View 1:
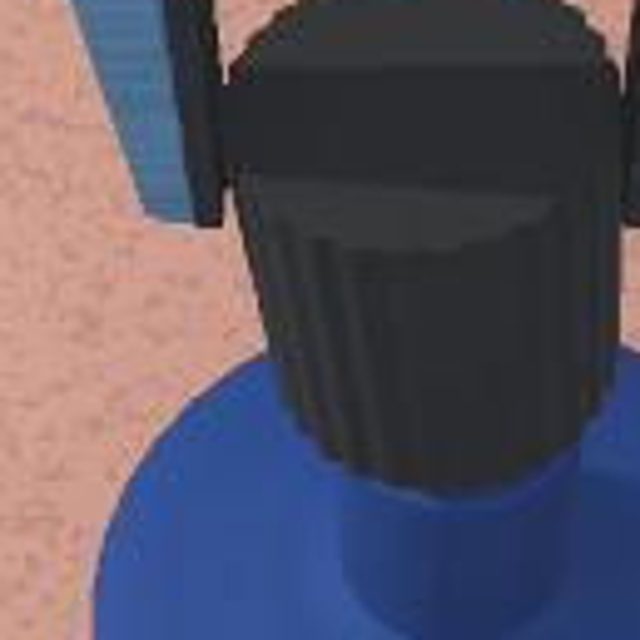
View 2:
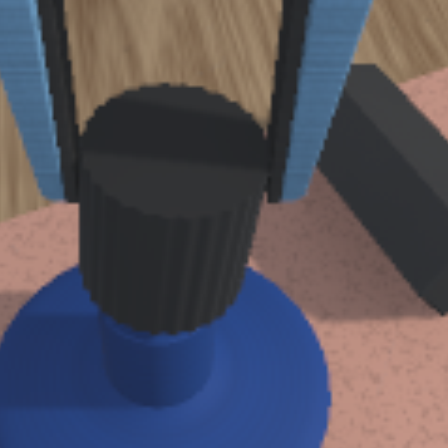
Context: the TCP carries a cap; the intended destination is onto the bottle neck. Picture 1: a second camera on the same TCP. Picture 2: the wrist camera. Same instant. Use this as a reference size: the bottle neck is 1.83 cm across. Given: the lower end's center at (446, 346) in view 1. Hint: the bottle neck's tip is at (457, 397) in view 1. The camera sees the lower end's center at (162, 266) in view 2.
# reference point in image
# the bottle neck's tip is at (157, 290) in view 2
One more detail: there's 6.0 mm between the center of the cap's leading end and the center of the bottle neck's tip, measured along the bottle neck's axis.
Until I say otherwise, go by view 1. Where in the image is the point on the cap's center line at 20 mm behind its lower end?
(423, 145)

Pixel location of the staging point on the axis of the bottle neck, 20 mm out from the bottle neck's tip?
(462, 208)

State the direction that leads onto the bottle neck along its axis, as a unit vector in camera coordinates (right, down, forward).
[0.00, 0.64, 0.77]

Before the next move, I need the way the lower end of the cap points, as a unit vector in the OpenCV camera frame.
[0.08, 0.63, 0.78]

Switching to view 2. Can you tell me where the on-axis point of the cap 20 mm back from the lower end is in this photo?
(173, 169)

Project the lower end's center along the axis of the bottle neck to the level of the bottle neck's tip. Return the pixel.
(162, 290)

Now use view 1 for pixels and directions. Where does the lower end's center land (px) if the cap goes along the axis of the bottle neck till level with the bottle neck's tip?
(445, 398)

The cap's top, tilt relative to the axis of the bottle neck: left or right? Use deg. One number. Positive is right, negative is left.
-4.5

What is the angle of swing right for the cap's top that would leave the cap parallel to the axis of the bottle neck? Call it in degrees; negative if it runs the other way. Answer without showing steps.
4.5
